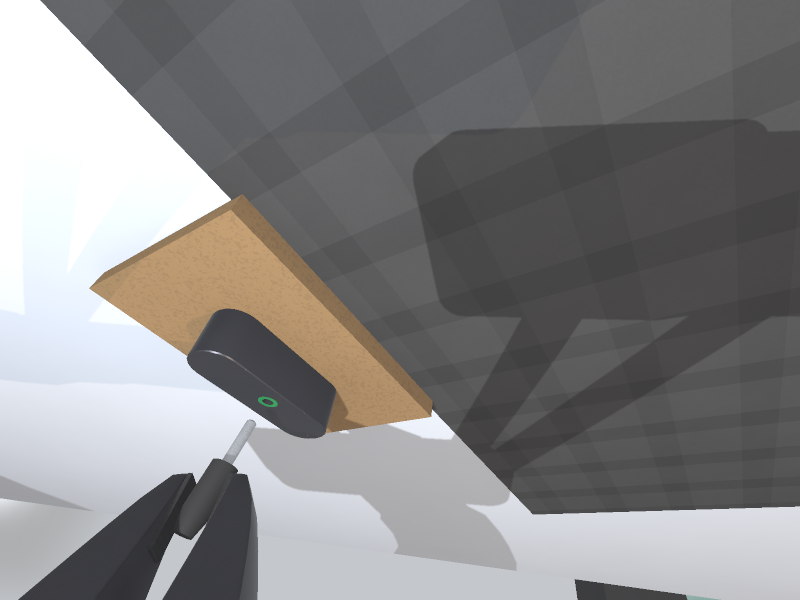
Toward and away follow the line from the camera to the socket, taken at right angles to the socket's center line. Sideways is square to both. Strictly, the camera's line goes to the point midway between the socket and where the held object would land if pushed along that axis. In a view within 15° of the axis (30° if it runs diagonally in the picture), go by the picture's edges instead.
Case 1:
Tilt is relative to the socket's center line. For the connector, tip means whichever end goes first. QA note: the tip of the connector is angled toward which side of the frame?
Right

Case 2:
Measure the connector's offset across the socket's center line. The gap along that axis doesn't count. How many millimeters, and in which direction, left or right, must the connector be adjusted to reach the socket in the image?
2.7 mm, right

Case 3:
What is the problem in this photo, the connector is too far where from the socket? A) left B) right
A

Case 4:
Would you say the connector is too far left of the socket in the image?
Yes
